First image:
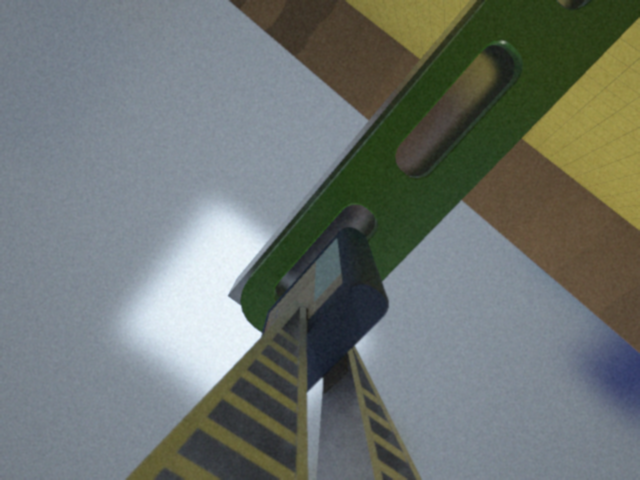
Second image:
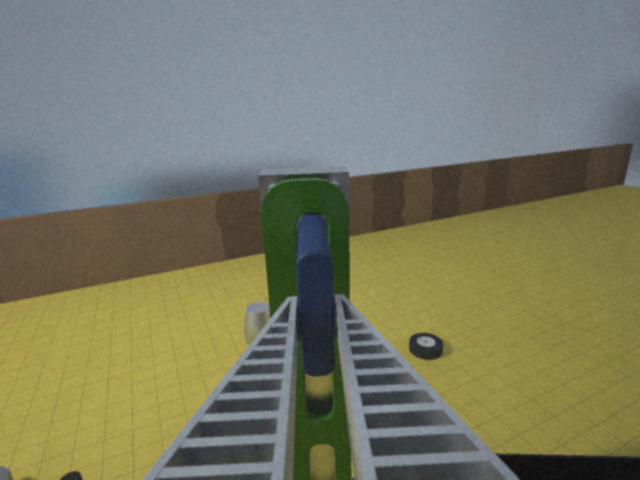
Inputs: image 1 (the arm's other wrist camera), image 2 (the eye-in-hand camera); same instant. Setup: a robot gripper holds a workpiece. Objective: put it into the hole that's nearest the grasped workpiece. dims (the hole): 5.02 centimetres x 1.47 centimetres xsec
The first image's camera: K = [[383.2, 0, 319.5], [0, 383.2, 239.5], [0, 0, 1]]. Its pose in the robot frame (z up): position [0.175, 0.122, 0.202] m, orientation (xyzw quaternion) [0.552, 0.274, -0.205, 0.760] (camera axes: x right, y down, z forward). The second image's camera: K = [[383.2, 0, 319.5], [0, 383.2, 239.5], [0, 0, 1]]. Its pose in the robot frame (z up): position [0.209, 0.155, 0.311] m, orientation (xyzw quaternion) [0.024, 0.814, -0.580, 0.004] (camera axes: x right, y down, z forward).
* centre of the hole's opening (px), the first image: [323, 260]
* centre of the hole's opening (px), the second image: [313, 264]
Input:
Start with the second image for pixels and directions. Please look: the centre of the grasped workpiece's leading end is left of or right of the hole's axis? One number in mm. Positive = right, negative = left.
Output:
0.3
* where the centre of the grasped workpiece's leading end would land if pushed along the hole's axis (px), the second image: [314, 256]
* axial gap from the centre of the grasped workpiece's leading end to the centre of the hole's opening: 11.9 mm
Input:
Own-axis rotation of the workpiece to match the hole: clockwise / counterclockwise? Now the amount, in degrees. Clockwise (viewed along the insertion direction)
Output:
0°
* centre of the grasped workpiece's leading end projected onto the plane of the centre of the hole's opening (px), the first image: [316, 267]
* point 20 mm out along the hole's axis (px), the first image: [324, 282]
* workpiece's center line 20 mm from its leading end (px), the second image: [315, 285]
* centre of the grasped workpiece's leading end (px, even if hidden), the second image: [314, 265]
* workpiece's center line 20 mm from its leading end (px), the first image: [314, 308]
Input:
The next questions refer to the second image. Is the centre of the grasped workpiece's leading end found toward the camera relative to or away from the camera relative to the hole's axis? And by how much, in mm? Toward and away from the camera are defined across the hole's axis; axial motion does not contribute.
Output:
4.2 mm toward
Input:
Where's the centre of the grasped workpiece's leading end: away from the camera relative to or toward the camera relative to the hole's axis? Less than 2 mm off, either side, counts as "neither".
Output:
toward
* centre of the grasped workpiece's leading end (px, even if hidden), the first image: [315, 280]
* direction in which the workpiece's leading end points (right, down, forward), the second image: [-0.03, -0.33, 0.94]
